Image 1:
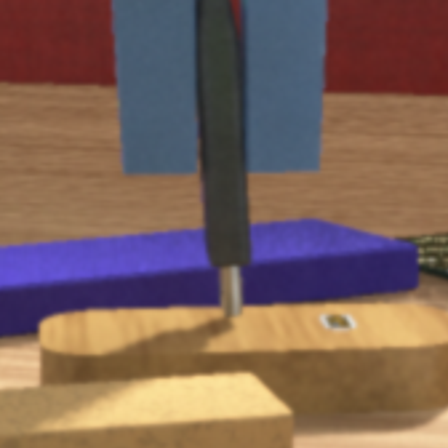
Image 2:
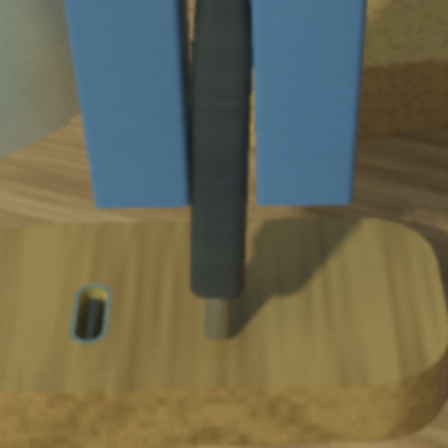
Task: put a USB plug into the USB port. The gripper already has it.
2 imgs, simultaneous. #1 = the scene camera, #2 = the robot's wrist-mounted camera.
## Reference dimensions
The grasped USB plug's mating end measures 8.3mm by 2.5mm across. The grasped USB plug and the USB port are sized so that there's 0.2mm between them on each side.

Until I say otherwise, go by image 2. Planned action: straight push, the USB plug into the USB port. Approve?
No. Tilt the USB plug's upper end 3° left, pivoting on its tip. Shift the USB plug 13.5 mm left and 3.7 mm to the far side. Then push it straight in.
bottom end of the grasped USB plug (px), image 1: (231, 311)
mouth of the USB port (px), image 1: (338, 321)
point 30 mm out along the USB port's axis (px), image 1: (338, 94)
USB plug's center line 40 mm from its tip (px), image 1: (213, 6)
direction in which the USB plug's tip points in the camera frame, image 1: [0.05, 0.98, 0.18]
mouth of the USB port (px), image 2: (91, 313)
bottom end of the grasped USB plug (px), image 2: (216, 315)
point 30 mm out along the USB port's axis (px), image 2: (66, 78)
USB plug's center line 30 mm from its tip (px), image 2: (222, 75)
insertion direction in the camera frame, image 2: [0.02, 0.85, 0.52]
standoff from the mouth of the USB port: 1.3 mm
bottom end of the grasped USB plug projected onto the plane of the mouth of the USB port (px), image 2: (217, 325)
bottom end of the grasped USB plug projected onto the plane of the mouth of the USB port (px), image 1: (231, 321)

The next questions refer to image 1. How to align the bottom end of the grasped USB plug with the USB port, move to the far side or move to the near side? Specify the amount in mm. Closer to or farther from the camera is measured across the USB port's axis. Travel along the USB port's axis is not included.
near side, 1.0 mm
